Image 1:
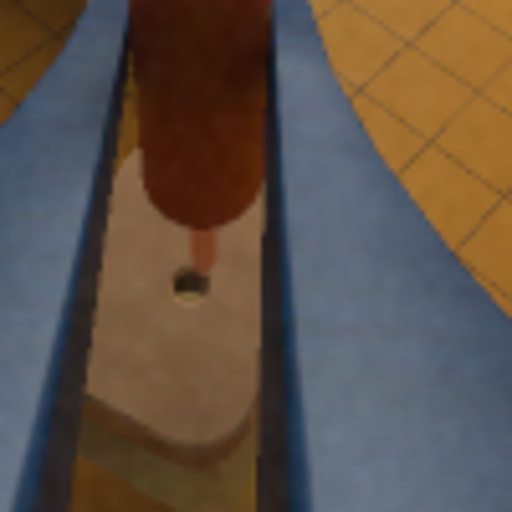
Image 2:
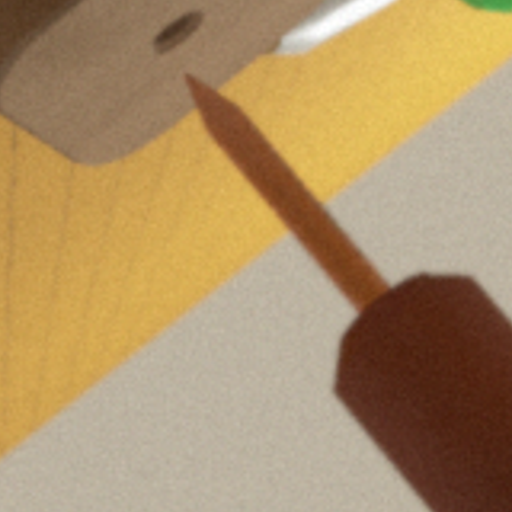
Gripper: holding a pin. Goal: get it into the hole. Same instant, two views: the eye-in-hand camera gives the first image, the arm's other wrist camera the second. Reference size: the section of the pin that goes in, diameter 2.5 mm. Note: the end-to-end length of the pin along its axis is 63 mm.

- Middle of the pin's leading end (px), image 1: (204, 273)
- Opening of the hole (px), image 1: (189, 284)
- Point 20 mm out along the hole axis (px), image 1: (194, 179)
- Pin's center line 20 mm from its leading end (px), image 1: (202, 175)
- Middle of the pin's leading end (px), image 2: (186, 75)
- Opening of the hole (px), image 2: (176, 33)
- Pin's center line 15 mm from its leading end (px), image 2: (340, 258)
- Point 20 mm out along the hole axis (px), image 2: (384, 284)
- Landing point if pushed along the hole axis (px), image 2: (164, 48)
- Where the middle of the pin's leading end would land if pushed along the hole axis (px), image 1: (203, 284)

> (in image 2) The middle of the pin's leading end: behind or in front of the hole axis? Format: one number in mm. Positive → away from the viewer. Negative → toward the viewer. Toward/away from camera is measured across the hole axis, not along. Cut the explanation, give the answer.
0.7

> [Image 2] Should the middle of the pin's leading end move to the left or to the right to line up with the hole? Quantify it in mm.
1.2 mm right

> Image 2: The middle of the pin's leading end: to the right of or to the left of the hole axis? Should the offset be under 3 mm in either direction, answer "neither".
neither

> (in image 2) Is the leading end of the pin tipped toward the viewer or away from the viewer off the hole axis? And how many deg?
3.1° away

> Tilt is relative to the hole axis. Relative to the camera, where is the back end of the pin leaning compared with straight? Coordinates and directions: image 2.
Toward the camera
